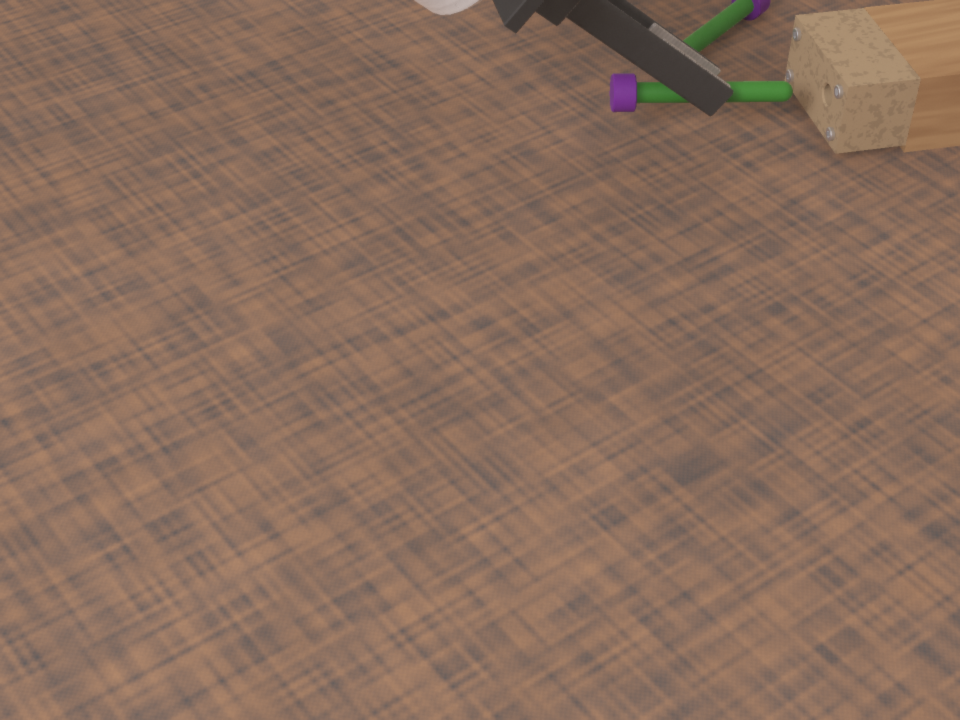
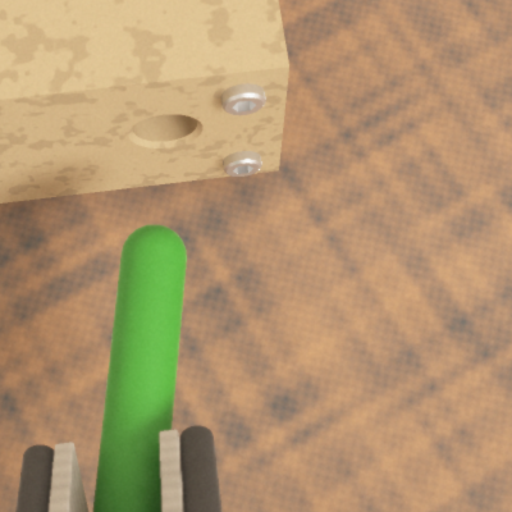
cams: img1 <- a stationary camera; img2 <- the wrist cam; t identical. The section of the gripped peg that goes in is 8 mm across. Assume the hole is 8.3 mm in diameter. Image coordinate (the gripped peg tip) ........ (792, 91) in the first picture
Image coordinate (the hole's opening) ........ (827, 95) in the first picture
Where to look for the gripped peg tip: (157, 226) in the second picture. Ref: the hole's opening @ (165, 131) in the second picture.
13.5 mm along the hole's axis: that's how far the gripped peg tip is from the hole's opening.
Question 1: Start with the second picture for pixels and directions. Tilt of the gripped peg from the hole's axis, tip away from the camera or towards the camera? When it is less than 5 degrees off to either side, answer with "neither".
neither

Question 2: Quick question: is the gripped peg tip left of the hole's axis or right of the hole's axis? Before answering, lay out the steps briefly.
Tip at (157, 226), hole at (165, 131)
Gap along the axis ≈ 13.5 mm
Pushed straight in, it lands at (146, 127)
Its miss has a component of 19.2 px left
Scale that way ≈ 7.83 px/mm
Offset = 19.2 / 7.83 = 2.5 mm
Answer: left

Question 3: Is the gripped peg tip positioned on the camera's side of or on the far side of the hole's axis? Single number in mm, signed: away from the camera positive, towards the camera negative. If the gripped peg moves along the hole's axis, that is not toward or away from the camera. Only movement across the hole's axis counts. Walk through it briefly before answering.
The second picture: tip at (157, 226), hole at (165, 131)
The first picture: tip at (792, 91), hole at (827, 95)
Let g be the gap along the axis, d the offset away from the second picture's camera, and s the offset to the right in the second picture
s ≈ -2.5 mm
In the second picture it looks 11.4 mm out along the axis: 0.9 g + 0.44 d = 11.4
In the first picture it looks -2.9 mm across the axis (down is positive): 0.81 d + 0.59 s = -2.9
Solving: g = 13.5 mm, d = -1.8 mm
Answer: -1.8

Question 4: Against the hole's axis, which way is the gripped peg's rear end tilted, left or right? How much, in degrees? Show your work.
Tip at (157, 226)
30 mm back along its center line: (132, 475)
If it were straight, that would be at (184, 473)
The difference has a component of 51.9 px left
At about 8.88 px/mm, that's 51.9 / 8.88 = 5.8 mm
Its rear end leans asin(5.8 / 30) = 11° that way, so its tip points right
Answer: left, 11 degrees

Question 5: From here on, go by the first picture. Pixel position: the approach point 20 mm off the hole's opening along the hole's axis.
(778, 100)

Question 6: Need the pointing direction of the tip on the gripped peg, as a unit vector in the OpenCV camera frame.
[1.00, -0.01, 0.04]

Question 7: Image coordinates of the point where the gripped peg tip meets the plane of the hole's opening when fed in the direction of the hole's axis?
(825, 87)
